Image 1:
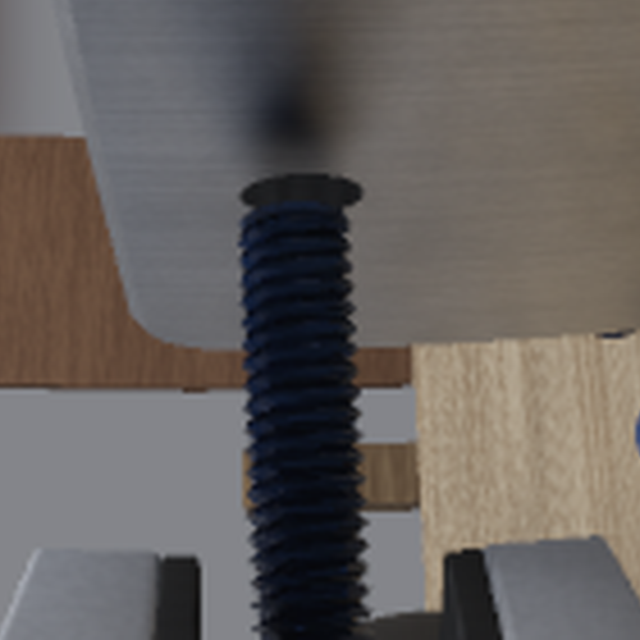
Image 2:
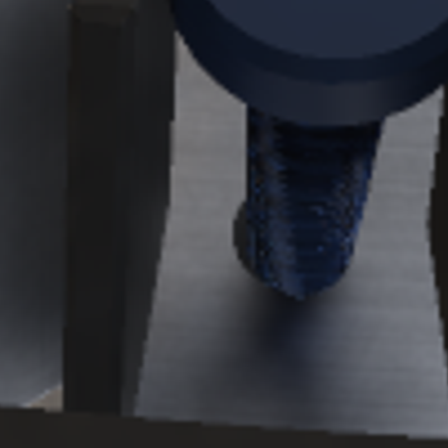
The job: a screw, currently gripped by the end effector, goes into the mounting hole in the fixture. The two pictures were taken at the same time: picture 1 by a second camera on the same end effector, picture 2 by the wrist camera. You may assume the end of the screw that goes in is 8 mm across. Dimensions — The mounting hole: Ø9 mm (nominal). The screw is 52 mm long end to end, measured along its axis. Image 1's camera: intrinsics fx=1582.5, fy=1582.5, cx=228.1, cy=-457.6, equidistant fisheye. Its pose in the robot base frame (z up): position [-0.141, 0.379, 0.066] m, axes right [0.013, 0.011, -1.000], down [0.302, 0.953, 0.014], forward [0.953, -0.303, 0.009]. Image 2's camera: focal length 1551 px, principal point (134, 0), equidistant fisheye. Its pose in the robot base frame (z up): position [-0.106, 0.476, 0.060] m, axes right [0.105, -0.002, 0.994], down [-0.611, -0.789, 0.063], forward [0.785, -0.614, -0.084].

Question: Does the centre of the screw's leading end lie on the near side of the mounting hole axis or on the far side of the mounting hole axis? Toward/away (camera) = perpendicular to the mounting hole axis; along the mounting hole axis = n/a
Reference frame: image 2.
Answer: near side

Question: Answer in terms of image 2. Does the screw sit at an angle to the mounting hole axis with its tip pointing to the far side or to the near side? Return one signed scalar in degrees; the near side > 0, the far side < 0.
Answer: -1
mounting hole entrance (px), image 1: (302, 195)
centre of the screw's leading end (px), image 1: (293, 219)
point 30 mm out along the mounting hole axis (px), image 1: (312, 603)
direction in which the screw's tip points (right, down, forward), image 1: [-0.02, -0.71, 0.70]
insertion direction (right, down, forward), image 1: [0.00, -0.72, 0.69]
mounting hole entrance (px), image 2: (291, 233)
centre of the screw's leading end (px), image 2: (300, 247)
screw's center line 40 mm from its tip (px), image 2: (324, 27)
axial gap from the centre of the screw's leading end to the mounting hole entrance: 2.5 mm
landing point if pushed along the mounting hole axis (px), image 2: (298, 257)
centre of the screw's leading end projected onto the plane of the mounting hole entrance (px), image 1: (293, 186)

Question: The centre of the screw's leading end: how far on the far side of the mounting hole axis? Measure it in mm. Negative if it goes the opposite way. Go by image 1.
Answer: -1.9

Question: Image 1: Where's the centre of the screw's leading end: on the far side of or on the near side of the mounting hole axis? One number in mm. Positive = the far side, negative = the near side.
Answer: -1.9

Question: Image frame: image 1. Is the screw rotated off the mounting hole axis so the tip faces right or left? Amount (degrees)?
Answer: left, 1°
